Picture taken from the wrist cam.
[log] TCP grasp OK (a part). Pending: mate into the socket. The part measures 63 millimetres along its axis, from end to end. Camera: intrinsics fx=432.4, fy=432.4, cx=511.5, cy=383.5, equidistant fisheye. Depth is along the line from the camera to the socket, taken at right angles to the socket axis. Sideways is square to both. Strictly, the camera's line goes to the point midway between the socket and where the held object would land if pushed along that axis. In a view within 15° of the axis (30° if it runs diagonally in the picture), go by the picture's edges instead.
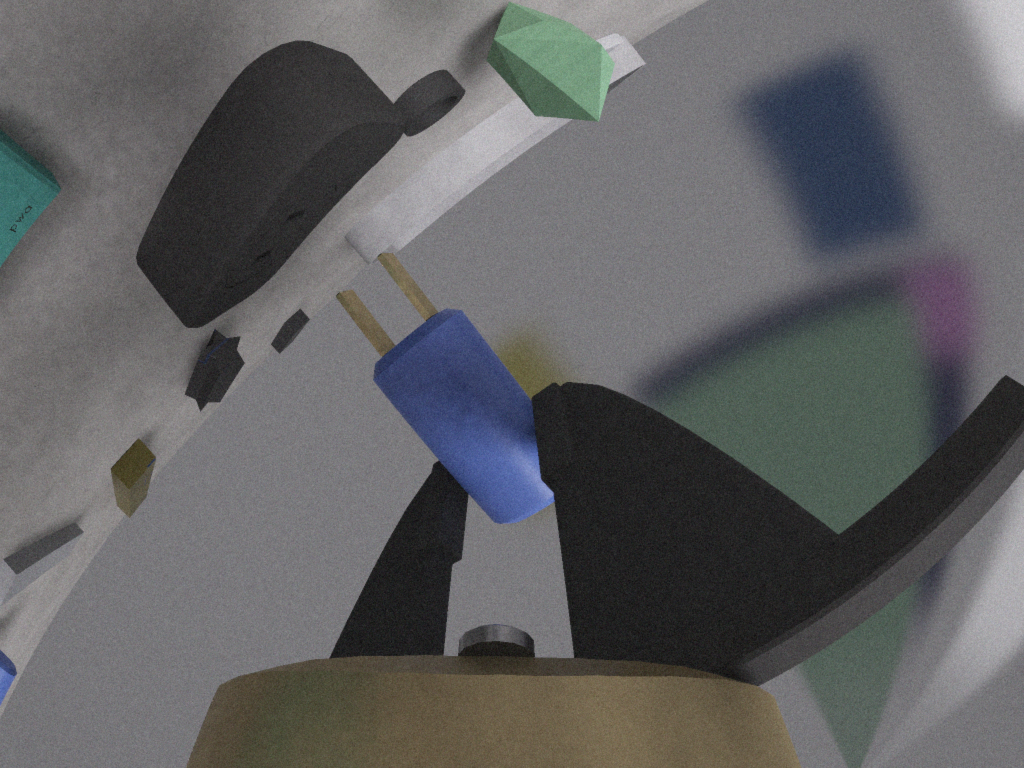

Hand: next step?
Tilt the part's back end 4 degrees to the right and 9 degrees further from the camera, pivoting on its tip. Twist it 9 degrees anticlockwise, as seen from its back end. Shift the part 8.2 mm to the left and 1.8 mm nearer to the camera. Then push it straight in.
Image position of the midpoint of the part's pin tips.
[363, 273]
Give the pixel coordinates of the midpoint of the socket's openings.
[280, 236]
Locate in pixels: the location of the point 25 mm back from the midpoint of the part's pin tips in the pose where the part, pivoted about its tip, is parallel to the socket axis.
[437, 357]
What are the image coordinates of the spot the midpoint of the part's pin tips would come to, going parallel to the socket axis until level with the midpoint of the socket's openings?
[310, 211]
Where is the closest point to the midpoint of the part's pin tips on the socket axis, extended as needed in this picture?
[334, 298]
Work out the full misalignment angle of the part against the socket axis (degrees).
10
